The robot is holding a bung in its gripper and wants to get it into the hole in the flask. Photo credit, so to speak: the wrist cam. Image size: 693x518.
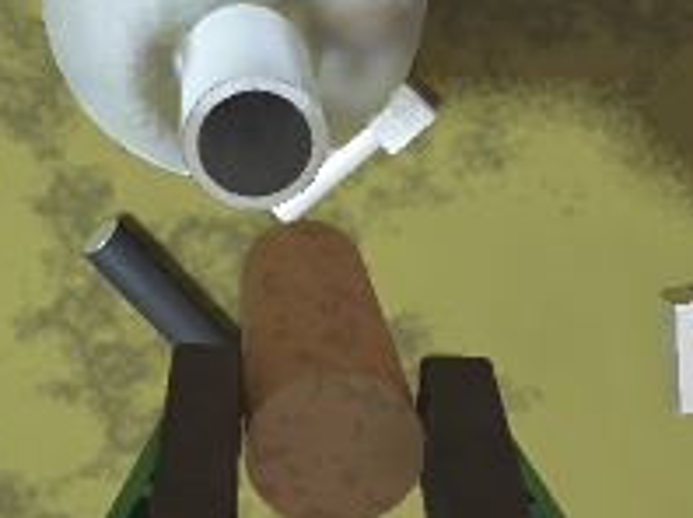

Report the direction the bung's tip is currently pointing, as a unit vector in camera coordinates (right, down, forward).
[0.00, -0.29, 0.96]

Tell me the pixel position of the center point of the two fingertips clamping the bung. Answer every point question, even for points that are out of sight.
(329, 395)

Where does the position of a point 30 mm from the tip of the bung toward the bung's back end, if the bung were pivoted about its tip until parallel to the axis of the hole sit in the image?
(333, 447)

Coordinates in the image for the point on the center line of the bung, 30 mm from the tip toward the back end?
(333, 447)

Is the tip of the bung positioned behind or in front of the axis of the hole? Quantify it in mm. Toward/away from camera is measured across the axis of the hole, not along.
Behind, 1 mm

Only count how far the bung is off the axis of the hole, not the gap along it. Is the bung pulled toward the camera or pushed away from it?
pushed

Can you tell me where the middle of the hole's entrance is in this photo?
(254, 144)

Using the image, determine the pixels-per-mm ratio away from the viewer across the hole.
7.1

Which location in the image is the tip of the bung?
(302, 275)

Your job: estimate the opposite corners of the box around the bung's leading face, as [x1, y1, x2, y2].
[240, 219, 364, 330]

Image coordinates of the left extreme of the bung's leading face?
(241, 285)

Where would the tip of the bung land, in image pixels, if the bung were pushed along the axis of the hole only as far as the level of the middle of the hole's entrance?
(279, 148)

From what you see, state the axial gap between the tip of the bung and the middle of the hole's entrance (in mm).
34 mm
